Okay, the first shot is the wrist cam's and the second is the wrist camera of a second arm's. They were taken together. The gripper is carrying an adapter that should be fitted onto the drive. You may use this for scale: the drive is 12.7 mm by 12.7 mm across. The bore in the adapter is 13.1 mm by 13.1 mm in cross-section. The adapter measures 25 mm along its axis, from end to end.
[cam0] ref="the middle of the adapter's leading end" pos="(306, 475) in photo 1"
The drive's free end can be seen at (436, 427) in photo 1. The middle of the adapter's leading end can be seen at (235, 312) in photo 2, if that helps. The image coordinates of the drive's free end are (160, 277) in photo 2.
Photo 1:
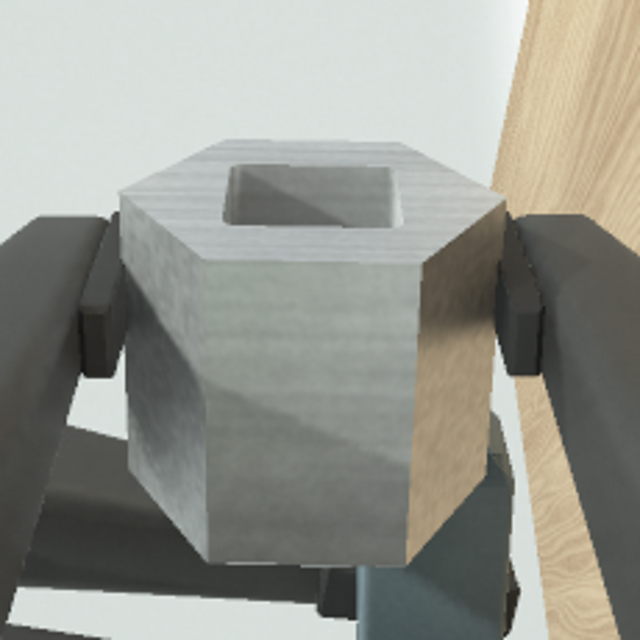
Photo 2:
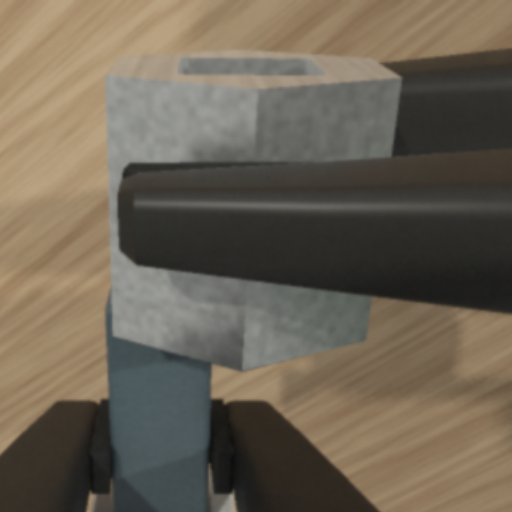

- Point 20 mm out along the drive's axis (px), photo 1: (445, 216)
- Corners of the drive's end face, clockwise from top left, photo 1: (374, 398), (488, 399), (503, 459), (379, 458)
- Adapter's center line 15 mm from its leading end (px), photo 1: (310, 311)
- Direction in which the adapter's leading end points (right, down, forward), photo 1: [-0.02, 0.92, 0.39]
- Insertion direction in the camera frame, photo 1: [0.00, 0.93, 0.38]
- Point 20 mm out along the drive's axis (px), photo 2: (159, 103)
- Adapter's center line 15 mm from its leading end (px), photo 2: (242, 172)
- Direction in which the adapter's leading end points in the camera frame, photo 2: [0.00, 0.87, 0.49]
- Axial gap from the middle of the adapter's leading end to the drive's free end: 0.3 mm
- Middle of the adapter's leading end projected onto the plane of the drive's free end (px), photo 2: (235, 315)
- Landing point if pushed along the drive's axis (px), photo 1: (306, 479)
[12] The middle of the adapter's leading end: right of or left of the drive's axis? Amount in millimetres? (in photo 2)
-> 8.7 mm right
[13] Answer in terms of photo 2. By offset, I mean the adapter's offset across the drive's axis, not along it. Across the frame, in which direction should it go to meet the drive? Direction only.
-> left
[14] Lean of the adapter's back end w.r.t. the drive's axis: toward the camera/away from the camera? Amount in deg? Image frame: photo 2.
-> 1° away
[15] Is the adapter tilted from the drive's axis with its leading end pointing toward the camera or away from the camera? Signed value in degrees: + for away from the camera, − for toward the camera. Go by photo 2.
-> -1
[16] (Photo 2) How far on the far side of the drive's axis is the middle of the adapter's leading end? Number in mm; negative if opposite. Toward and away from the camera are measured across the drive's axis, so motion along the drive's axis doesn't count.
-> -11.4
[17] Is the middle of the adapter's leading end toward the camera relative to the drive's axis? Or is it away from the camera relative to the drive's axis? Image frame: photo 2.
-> Toward
